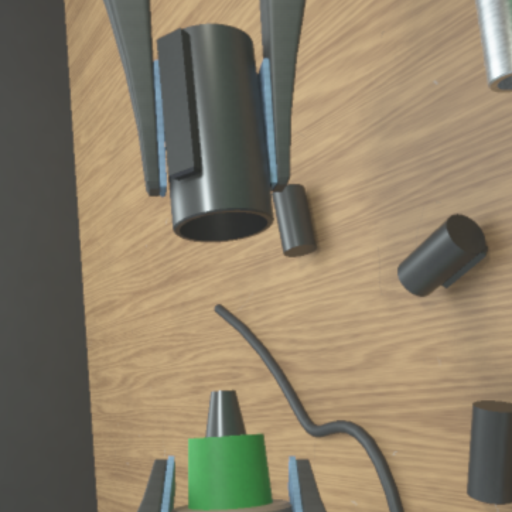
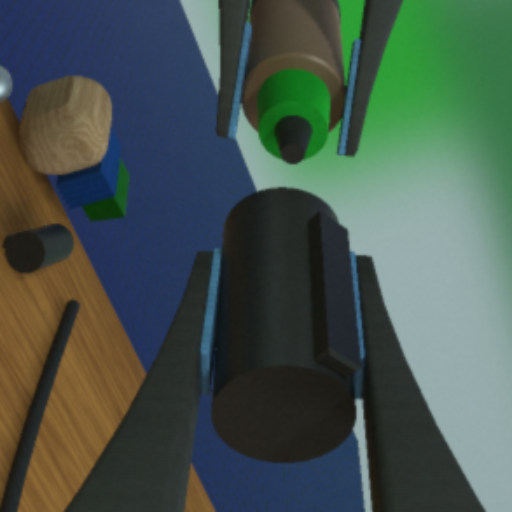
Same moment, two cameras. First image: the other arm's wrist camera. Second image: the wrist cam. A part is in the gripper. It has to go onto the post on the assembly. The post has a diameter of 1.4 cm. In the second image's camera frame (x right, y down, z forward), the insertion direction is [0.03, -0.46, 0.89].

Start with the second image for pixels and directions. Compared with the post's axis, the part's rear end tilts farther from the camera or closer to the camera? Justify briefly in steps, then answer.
If it were straight, the part would be seen about 37° from end-on
It's seen about 41° from end-on
Its rear end leans 41 - 37 = 4° farther from the camera, so its leading end points closer to the camera
=> farther
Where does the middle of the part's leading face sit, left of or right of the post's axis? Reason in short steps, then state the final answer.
Leading end at (281, 232), post at (292, 154)
Gap along the axis ≈ 27.3 mm
Pushed straight on, it lands at (284, 135)
Its miss has a component of 8.7 px left
Scale that way ≈ 5.79 px/mm
Offset = 8.7 / 5.79 = 1.5 mm
=> left
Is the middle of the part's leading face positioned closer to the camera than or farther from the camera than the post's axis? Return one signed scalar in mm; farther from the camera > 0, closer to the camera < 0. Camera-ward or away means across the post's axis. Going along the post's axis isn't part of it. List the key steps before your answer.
The second image: leading end at (281, 232), post at (292, 154)
The first image: leading end at (223, 227), post at (223, 391)
Let g be the gap along the axis, d the offset away from the second image's camera, and s the offset to the right in the second image
s ≈ -1.5 mm
In the second image it looks 11.5 mm out along the axis: 0.53 g + 0.85 d + 0.01 s = 11.5
In the first image it looks 27.5 mm out along the axis: 1.0 g - 0.05 d = 27.5
Solving: g = 27.3 mm, d = -3.5 mm
=> -3.5
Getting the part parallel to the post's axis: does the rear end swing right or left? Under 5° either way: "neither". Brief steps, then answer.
Leading end at (281, 232)
30 mm back along its center line: (283, 396)
If it were straight, that would be at (277, 384)
The difference has a component of 6.6 px right
At about 8.32 px/mm, that's 6.6 / 8.32 = 0.8 mm
Its rear end leans asin(0.8 / 30) = 2° that way, so its leading end points left
=> neither
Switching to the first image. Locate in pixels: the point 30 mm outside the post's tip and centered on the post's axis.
(212, 218)
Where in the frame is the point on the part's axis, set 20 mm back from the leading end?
(212, 118)
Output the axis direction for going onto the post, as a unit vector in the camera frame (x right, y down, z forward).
[0.07, 0.99, -0.15]
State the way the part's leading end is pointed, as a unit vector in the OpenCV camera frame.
[0.10, 0.97, -0.21]
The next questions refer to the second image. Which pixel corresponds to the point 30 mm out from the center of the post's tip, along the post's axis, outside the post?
(291, 264)
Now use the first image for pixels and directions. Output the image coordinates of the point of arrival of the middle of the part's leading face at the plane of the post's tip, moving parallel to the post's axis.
(234, 389)
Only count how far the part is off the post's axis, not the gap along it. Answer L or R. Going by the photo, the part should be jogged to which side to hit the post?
L
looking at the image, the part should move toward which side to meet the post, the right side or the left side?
the left side
